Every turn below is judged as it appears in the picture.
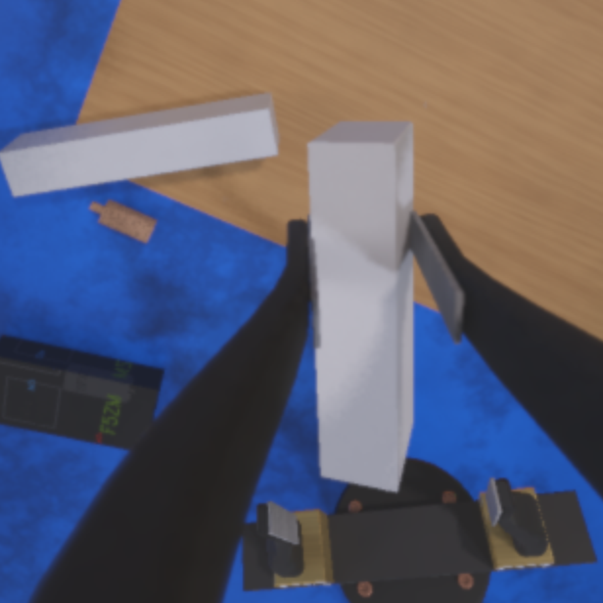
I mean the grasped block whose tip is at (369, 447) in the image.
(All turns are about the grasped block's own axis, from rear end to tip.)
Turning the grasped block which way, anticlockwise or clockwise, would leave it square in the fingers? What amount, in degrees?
18 degrees anticlockwise
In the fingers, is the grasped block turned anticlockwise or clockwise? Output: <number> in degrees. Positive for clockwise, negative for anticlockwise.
18
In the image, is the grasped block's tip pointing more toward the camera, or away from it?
Away
